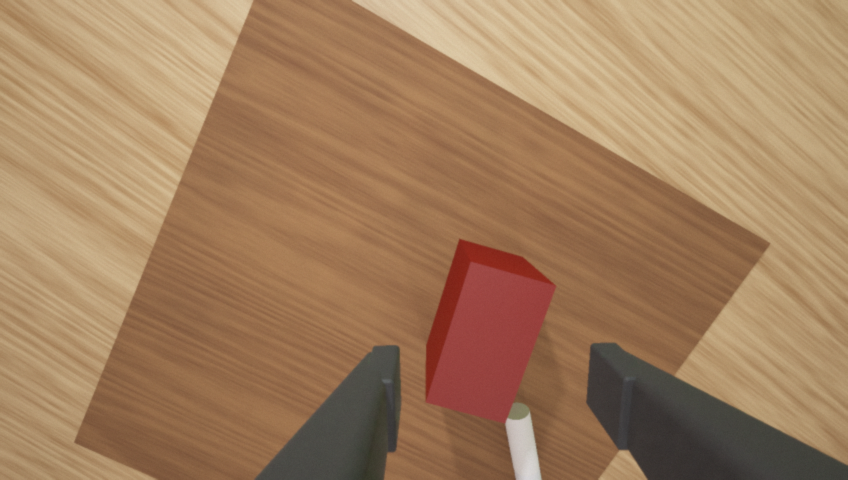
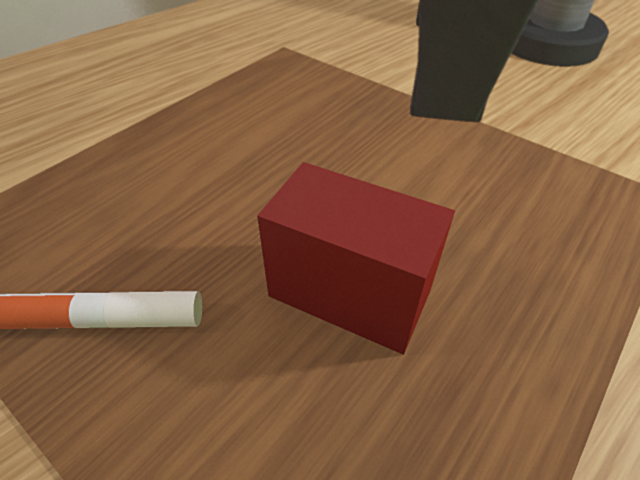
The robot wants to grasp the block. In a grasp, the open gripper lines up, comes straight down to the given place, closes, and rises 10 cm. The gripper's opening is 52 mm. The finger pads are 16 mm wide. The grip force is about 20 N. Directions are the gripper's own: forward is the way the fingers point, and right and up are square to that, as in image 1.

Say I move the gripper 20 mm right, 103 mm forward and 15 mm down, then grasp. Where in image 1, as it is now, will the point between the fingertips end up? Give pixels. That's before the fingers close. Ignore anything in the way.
(495, 297)

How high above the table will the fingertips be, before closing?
14 mm

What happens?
A finger hits the block on the way in.

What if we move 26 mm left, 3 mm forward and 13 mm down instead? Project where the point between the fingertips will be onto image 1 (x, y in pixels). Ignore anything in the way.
(403, 410)

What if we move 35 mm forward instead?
(476, 322)
